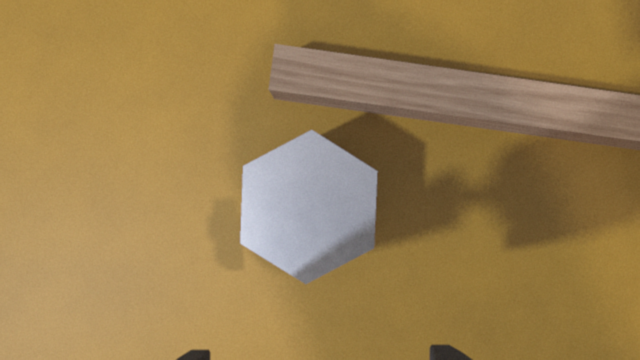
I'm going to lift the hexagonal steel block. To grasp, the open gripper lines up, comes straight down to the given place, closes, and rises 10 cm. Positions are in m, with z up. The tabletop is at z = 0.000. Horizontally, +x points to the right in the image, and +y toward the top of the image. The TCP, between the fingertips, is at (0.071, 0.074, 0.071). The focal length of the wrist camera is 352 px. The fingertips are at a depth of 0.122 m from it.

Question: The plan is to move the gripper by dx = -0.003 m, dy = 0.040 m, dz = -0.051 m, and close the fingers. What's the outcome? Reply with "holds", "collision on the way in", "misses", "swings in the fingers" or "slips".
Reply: holds
